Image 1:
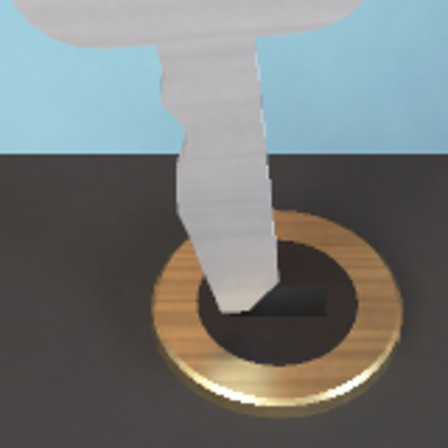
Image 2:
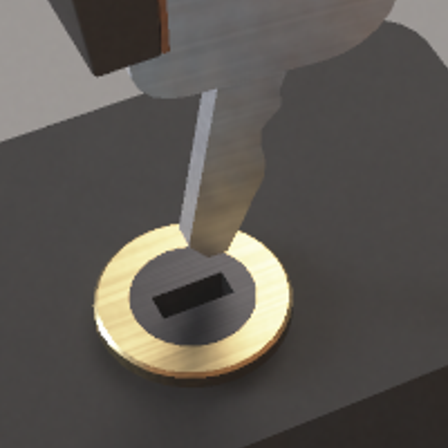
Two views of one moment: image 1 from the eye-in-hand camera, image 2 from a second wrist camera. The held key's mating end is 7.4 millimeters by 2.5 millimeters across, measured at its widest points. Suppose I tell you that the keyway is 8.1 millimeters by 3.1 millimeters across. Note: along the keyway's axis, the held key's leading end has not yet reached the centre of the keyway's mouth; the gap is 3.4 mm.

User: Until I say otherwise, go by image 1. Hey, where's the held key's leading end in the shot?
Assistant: [235, 301]
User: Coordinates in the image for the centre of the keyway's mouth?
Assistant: [277, 301]
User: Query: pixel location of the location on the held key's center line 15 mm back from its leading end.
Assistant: [218, 159]
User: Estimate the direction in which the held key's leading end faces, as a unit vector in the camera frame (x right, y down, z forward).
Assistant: [0.11, 0.66, 0.74]
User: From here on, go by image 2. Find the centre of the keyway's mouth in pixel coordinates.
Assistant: [192, 295]
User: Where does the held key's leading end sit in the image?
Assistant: [213, 245]
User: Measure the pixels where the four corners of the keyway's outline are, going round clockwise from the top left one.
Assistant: [151, 298], [221, 271], [234, 292], [163, 319]
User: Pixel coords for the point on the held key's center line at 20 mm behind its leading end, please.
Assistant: [238, 119]
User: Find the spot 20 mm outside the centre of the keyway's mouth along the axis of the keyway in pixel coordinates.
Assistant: [184, 162]
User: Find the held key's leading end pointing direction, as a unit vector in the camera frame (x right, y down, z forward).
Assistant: [-0.15, 0.51, 0.85]
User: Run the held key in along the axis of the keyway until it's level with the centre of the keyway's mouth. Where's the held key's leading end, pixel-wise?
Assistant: [213, 266]
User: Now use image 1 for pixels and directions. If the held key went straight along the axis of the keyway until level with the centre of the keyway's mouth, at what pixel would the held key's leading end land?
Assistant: [234, 326]
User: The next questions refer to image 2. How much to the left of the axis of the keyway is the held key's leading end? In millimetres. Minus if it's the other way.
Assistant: -2.4
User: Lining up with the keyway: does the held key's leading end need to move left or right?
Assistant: left
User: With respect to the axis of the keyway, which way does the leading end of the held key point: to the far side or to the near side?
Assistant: far side
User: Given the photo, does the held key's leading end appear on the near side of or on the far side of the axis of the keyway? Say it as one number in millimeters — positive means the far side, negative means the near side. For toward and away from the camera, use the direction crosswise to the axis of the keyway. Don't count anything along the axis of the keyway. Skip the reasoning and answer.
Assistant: 3.8
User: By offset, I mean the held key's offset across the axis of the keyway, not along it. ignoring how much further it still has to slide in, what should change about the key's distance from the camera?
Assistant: make it closer
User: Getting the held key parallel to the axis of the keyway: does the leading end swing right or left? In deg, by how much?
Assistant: 8° right
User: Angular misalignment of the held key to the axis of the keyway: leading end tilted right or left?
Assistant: left
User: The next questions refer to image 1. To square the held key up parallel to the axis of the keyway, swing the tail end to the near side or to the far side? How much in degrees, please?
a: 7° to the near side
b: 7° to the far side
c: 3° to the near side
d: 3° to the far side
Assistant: a
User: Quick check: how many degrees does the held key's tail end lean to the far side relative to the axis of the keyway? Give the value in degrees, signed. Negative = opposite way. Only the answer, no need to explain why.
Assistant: 7
